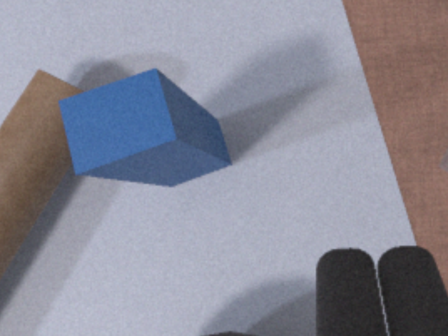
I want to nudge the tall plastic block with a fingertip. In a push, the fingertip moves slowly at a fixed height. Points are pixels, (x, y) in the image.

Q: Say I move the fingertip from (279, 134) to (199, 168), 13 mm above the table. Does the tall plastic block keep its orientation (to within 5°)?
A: No.
